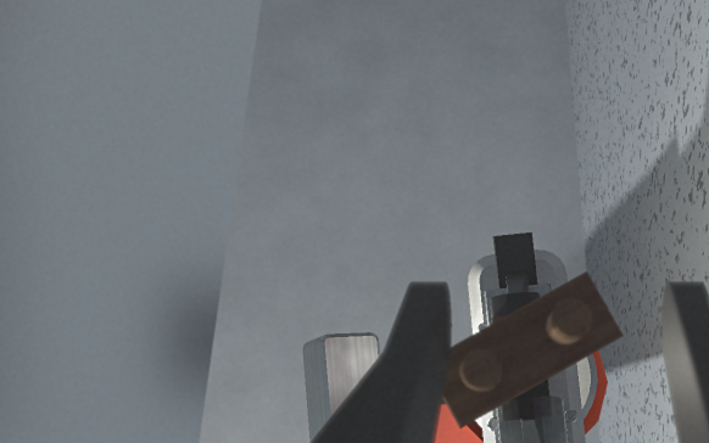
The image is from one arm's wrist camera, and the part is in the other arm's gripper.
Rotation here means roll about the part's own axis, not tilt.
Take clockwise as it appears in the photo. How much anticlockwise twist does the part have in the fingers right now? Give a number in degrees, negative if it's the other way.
23.5

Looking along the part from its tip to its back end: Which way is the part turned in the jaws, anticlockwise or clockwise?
anticlockwise

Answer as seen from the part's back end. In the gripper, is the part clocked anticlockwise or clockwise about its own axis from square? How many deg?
23.5 degrees clockwise

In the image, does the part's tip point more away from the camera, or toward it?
toward

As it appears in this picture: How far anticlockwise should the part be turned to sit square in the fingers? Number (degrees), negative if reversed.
-23.5
